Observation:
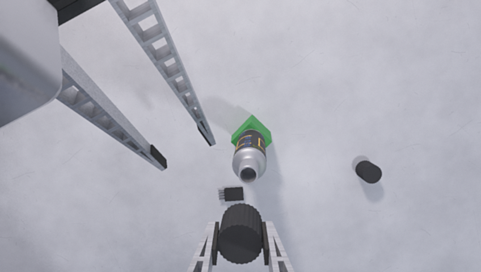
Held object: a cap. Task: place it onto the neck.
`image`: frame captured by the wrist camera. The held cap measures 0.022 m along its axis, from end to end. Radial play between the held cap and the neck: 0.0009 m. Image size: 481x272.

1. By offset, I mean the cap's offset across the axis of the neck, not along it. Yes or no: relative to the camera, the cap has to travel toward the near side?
Yes
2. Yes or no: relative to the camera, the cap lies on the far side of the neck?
Yes
